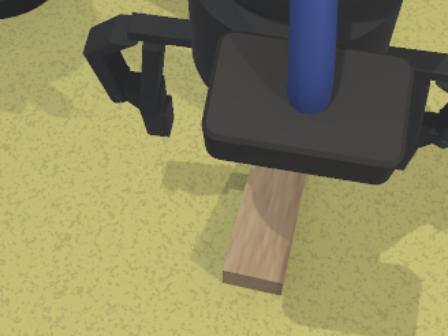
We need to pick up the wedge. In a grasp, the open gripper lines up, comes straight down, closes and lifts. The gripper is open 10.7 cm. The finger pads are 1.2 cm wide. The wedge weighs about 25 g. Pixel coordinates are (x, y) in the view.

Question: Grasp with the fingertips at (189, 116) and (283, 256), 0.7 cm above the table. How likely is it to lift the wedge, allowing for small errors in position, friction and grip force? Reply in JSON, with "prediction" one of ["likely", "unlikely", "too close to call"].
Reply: {"prediction": "unlikely"}
